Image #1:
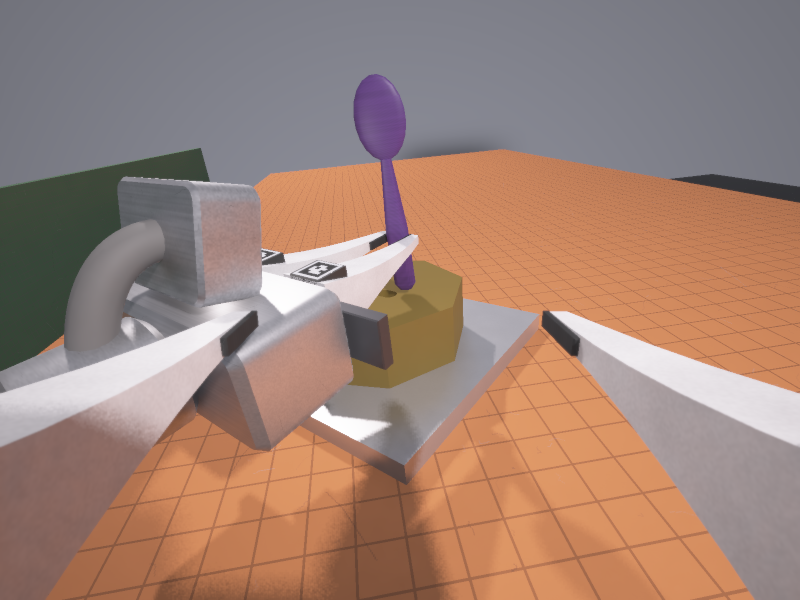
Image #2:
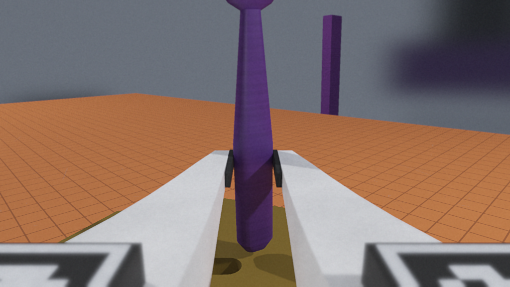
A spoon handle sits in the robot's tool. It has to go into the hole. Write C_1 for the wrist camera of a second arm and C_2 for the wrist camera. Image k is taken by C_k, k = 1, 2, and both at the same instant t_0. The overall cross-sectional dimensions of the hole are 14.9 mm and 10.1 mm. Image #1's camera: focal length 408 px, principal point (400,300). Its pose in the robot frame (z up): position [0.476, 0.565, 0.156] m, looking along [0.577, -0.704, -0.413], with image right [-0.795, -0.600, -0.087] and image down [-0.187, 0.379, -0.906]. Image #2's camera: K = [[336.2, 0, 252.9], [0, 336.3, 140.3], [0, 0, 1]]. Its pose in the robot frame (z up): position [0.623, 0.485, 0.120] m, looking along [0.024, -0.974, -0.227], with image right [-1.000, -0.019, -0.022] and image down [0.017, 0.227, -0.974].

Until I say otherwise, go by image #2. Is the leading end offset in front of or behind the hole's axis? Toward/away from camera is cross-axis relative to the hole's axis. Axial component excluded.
behind

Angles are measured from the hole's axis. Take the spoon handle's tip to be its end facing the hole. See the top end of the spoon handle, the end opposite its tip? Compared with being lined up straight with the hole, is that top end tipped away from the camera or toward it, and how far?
Toward the camera, 6 degrees.

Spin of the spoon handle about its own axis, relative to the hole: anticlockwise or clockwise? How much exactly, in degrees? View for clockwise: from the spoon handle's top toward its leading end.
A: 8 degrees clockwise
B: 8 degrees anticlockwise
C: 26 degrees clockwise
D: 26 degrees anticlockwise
D

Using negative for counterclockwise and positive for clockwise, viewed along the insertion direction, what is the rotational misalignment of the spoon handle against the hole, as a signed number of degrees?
-26°

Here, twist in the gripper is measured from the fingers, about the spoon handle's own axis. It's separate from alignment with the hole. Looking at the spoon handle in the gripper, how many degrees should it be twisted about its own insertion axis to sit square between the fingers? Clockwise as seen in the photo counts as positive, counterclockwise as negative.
25°

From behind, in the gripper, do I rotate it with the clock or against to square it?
with
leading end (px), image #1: (406,288)
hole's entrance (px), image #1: (386,293)
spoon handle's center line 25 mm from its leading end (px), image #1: (400,252)
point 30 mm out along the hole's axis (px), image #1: (381,249)
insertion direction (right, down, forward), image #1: [0.09, 0.91, 0.41]
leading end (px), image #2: (255,246)
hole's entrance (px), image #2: (220,265)
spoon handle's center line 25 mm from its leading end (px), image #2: (253,185)
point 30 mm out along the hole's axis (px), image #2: (216,185)
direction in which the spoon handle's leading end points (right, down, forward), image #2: [0.02, 0.94, 0.33]
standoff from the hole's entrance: 0.4 cm
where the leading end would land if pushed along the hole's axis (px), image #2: (255,256)
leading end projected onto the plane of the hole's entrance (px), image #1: (406,293)

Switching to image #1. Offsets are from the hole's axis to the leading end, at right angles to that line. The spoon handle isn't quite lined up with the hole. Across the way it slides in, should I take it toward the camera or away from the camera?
away
